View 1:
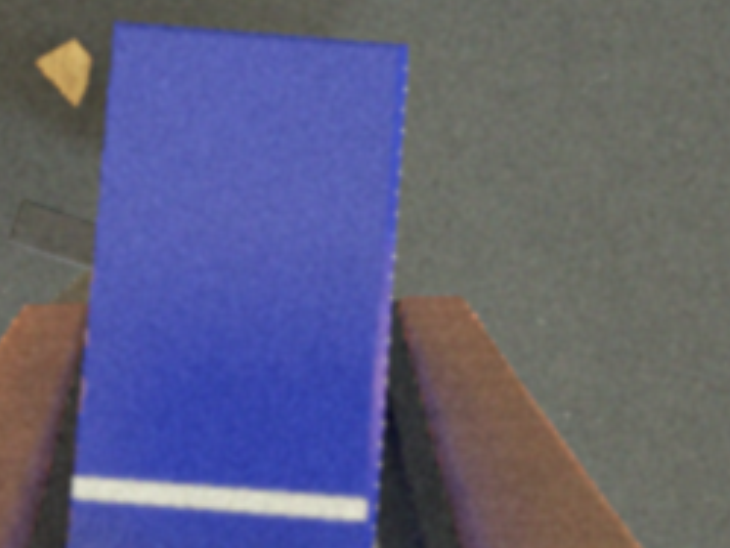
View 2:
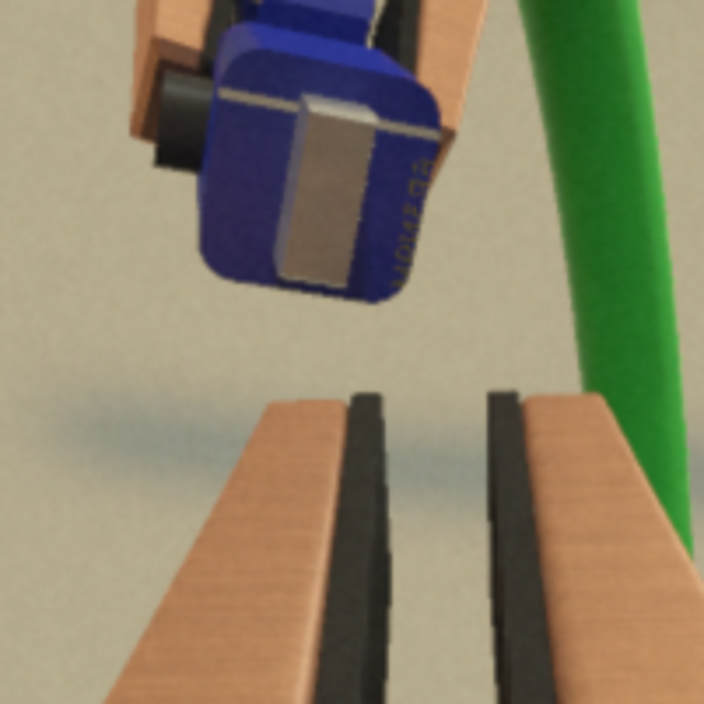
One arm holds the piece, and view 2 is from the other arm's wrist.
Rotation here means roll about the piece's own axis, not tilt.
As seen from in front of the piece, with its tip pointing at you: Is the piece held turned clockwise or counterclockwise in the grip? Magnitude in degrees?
Counterclockwise, 6 deg

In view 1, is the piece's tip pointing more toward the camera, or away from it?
Away

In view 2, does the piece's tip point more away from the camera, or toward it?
Toward

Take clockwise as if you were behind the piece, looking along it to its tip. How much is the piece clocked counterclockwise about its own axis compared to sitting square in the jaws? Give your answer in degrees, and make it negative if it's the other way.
-6

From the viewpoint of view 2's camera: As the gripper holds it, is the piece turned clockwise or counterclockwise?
Counterclockwise

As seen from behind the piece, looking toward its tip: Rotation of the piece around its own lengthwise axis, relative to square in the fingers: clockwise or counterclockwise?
Clockwise
